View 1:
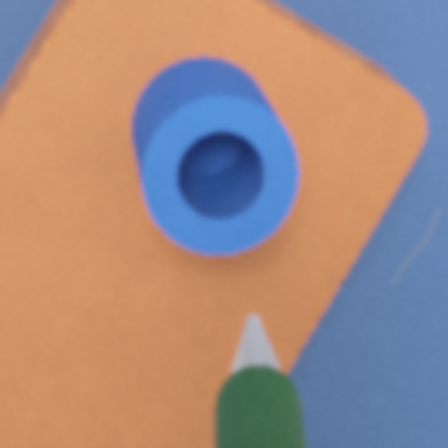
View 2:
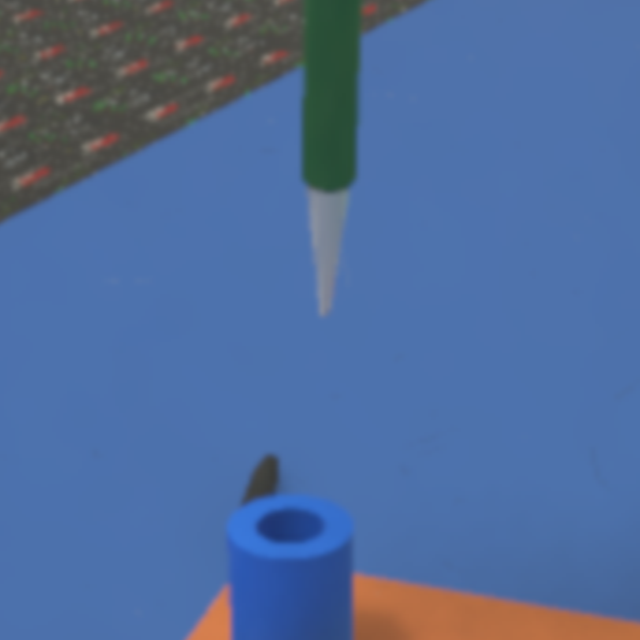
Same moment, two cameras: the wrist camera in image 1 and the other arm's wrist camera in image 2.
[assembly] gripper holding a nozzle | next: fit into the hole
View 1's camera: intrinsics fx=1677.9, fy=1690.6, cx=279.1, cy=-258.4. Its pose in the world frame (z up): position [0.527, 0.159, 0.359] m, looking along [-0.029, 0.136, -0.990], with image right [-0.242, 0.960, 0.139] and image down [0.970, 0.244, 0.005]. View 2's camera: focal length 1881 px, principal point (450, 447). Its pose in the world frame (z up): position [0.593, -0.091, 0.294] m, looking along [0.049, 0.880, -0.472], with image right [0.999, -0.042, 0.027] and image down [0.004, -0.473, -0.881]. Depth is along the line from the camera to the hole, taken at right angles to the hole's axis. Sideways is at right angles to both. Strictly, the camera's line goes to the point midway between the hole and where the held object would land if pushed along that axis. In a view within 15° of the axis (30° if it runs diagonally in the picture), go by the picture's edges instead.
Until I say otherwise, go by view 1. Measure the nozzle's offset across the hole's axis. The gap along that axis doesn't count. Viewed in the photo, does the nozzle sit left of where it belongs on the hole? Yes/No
Yes
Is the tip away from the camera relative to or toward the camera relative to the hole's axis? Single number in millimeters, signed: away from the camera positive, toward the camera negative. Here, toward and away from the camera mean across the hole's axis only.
5.8
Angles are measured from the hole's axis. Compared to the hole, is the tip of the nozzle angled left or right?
Right.
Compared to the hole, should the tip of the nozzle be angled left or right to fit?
Left.
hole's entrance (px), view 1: (220, 175)
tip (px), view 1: (252, 320)
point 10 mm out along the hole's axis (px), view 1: (228, 194)
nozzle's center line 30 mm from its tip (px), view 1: (259, 427)
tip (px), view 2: (325, 313)
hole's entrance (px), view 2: (290, 525)
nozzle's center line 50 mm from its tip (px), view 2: (332, 30)
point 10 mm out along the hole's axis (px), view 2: (289, 476)
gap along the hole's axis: 40.8 mm
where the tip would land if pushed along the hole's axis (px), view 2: (326, 522)
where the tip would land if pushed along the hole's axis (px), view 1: (217, 220)
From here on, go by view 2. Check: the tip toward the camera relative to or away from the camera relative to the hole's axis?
away
